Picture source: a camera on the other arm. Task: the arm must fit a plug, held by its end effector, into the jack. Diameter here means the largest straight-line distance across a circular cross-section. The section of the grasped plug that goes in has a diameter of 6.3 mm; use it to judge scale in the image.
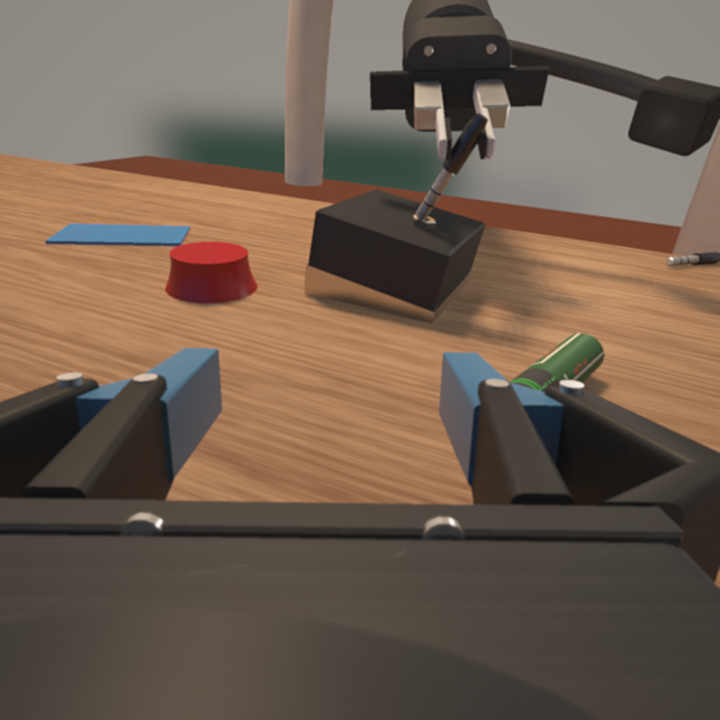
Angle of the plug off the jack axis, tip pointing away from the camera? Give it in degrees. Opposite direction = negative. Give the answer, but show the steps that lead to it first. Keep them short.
If it were straight, the plug would be seen about 75° from end-on
It's seen about 67° from end-on
Its tail end leans 75 - 67 = 8° toward the camera, so its tip points away from the camera
So: 8

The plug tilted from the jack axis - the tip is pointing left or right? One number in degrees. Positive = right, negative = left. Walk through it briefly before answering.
Tip at (419, 217)
50 mm back along its center line: (473, 132)
If it were straight, that would be at (445, 117)
The difference has a component of 30.4 px right
At about 2.07 px/mm, that's 30.4 / 2.07 = 14.7 mm
Its tail end leans asin(14.7 / 50) = 17° that way, so its tip points left
So: -17

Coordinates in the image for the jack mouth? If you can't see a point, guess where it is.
(424, 218)

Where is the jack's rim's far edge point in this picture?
(424, 217)

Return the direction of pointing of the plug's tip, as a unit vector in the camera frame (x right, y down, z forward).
[-0.44, 0.64, 0.63]

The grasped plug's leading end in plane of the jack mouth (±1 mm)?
yes

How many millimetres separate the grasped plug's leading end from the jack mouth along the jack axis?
0.9 mm

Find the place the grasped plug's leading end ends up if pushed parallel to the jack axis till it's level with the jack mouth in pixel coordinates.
(419, 219)

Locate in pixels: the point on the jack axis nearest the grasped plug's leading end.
(424, 216)
